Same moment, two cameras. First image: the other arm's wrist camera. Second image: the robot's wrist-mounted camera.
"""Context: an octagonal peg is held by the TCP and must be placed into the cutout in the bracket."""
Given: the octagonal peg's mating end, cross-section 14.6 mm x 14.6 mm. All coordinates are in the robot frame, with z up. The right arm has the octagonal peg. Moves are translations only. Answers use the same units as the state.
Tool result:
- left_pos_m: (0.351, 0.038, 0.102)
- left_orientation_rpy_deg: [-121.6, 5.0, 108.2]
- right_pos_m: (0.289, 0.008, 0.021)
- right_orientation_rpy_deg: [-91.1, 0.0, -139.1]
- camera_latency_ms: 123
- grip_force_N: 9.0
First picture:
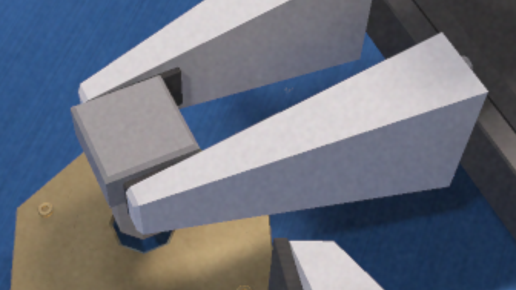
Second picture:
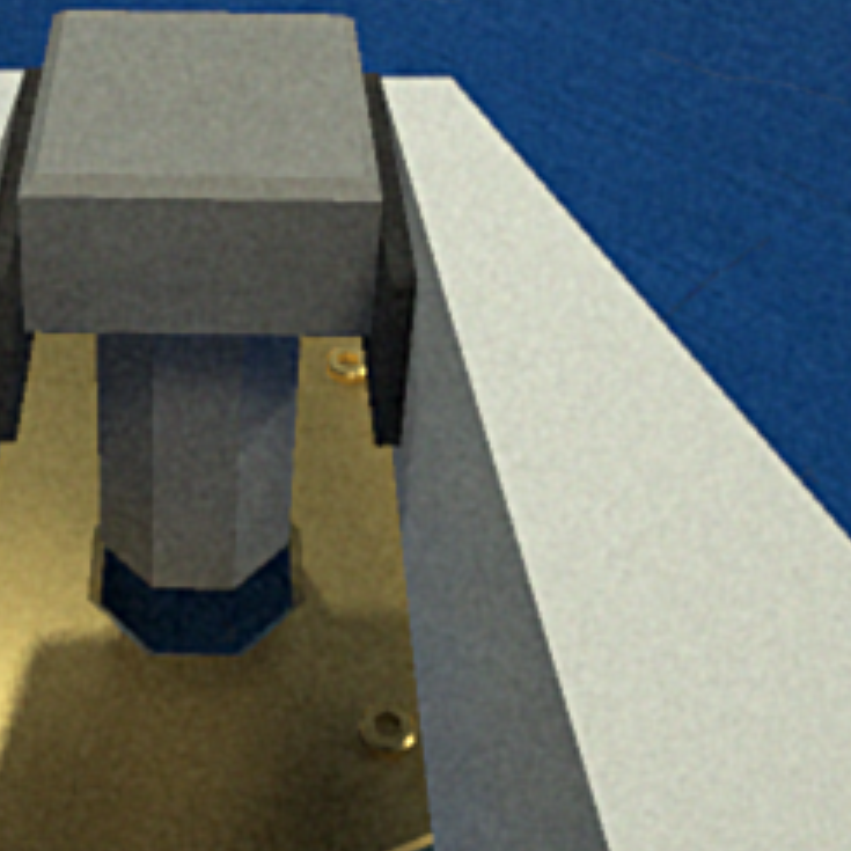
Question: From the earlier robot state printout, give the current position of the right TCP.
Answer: (0.289, 0.008, 0.021)
